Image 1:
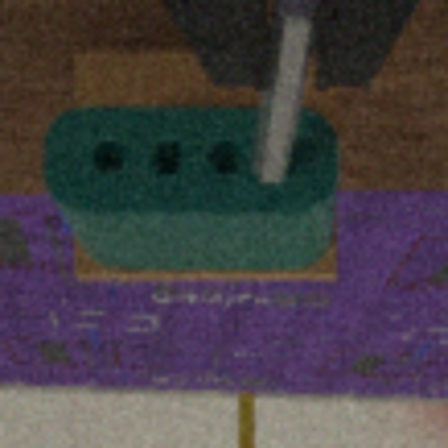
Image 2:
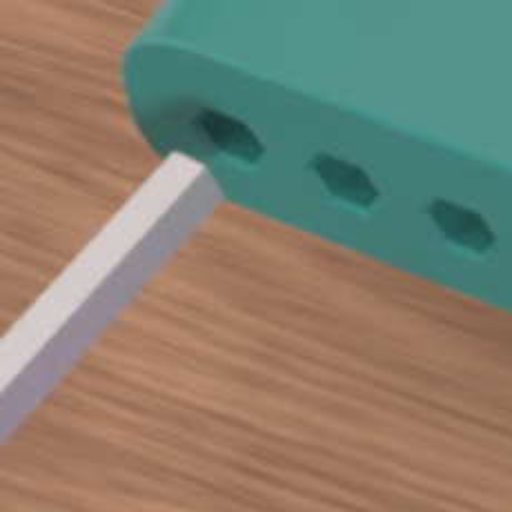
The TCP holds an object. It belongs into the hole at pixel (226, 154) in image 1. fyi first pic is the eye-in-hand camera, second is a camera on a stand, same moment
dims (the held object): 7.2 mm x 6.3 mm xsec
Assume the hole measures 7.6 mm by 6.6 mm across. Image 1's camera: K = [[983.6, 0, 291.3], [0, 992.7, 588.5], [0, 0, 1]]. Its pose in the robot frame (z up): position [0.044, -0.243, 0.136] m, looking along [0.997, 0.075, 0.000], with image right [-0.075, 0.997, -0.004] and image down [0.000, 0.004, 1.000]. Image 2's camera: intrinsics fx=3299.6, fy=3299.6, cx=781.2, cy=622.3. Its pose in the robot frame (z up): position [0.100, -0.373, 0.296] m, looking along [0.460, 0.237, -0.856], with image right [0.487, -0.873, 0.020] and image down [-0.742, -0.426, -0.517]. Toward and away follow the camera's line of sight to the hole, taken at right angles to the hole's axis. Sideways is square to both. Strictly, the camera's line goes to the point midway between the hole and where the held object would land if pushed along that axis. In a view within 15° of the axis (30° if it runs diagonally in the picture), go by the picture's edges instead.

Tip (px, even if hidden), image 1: (269, 167)
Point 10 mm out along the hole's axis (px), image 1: (223, 133)
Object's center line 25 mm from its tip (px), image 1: (278, 116)
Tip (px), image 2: (196, 178)
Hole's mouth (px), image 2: (343, 185)
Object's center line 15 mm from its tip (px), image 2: (101, 282)
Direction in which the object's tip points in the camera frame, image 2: [0.49, -0.71, 0.50]
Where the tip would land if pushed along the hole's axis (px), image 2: (248, 105)
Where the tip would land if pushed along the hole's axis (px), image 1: (270, 187)

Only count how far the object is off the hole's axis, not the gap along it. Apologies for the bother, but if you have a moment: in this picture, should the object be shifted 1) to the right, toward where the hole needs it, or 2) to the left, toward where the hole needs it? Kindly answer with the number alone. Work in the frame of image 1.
2

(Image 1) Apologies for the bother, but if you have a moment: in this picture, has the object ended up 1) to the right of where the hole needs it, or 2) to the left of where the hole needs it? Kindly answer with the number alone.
1

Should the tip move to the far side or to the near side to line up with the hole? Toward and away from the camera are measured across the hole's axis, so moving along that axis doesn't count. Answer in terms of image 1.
Far side

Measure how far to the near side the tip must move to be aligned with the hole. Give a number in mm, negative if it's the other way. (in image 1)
-8.0

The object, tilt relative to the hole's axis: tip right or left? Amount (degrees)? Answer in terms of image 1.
5° left

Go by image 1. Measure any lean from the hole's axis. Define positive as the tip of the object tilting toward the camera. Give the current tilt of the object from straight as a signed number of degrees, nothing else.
-4

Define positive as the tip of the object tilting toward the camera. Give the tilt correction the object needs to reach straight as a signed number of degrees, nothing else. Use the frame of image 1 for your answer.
4

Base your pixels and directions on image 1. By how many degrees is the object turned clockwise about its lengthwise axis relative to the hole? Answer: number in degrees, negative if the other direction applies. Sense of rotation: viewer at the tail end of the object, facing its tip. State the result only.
0
